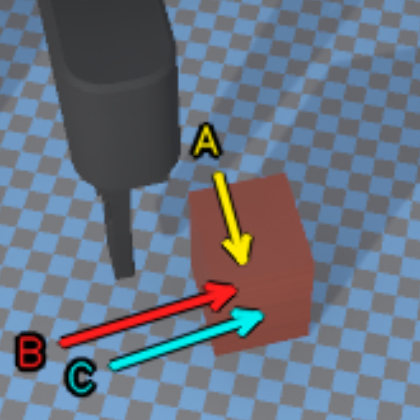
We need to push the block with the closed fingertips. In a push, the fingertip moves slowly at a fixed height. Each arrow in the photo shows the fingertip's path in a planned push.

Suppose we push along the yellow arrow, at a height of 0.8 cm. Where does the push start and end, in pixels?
From [218, 175] to [242, 259]

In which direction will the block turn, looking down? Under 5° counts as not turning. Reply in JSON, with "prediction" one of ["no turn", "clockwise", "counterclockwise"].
{"prediction": "no turn"}
